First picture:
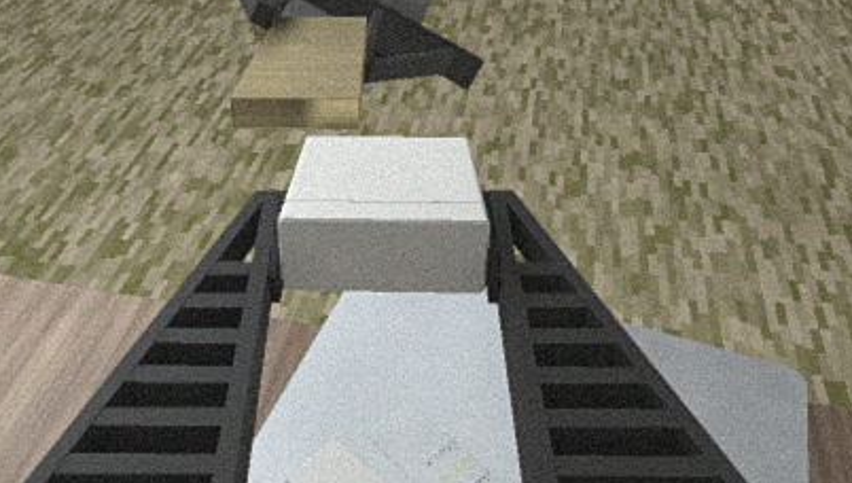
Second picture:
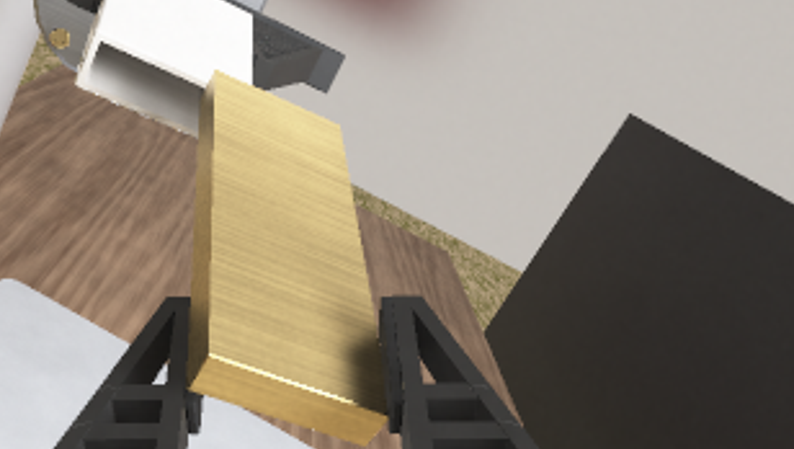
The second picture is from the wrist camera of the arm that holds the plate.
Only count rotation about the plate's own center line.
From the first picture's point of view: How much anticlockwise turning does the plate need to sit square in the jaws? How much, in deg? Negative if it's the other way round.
-28
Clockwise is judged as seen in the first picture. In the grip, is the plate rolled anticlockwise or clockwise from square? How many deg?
anticlockwise, 28°
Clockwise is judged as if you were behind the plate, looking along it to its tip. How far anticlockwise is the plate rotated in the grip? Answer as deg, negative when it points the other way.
-28
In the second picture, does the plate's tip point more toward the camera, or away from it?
away
